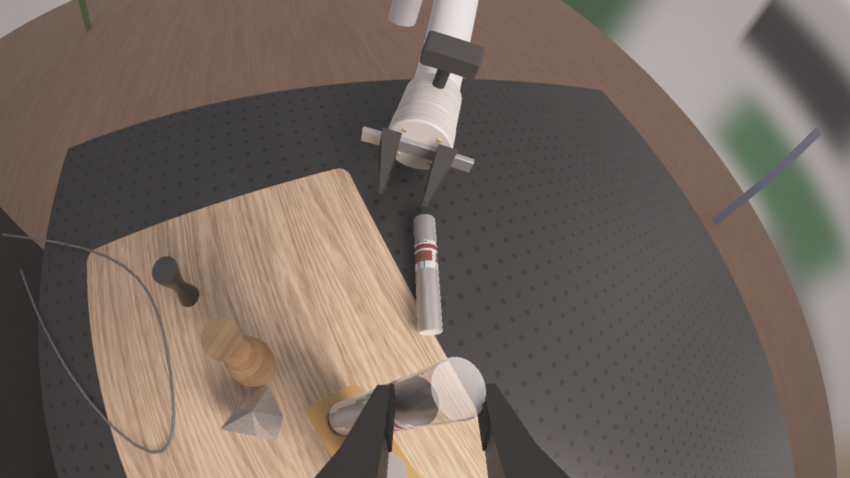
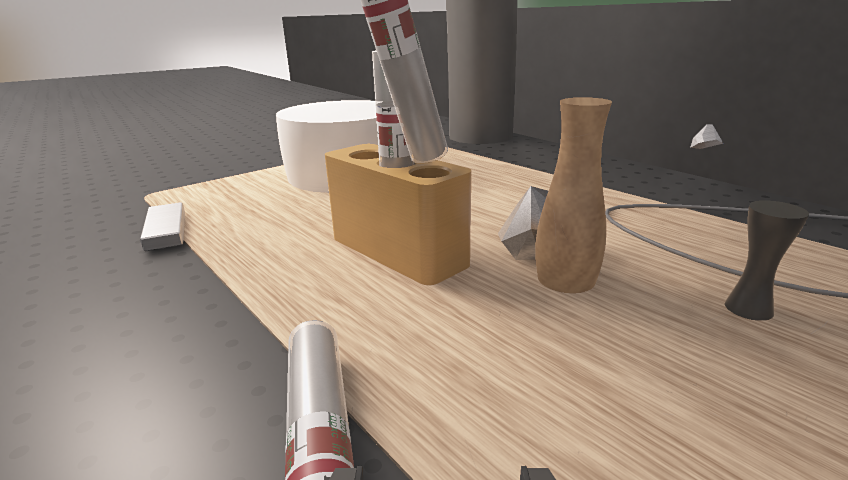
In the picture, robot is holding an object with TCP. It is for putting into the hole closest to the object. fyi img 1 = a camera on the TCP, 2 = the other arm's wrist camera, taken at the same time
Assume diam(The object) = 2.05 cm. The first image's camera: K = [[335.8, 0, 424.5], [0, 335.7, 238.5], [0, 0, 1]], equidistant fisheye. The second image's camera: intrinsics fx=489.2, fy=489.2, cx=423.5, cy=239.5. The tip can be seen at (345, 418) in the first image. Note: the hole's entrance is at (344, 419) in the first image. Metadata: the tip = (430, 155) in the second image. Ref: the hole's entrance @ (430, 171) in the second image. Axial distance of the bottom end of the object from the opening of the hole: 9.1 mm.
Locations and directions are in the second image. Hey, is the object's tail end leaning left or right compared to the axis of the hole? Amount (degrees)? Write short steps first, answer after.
Tip at (430, 155)
50 mm back along its center line: (402, 62)
If it were straight, that would be at (428, 56)
The difference has a component of 25.2 px left
At about 2.05 px/mm, that's 25.2 / 2.05 = 12.3 mm
Its tail end leans asin(12.3 / 50) = 14° that way, so its tip points right
Final answer: 14° left

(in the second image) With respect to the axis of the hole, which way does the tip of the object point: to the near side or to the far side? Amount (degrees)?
9° to the far side
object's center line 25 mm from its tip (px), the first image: (360, 414)
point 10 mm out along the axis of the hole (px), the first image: (345, 419)
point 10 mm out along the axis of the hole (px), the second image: (429, 153)
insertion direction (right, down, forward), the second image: [0.03, 0.91, 0.42]
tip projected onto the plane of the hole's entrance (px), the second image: (430, 171)
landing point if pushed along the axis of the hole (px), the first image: (344, 417)

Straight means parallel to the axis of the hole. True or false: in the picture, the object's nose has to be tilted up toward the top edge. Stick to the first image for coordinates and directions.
True

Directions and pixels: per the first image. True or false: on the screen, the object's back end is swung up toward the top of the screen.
True
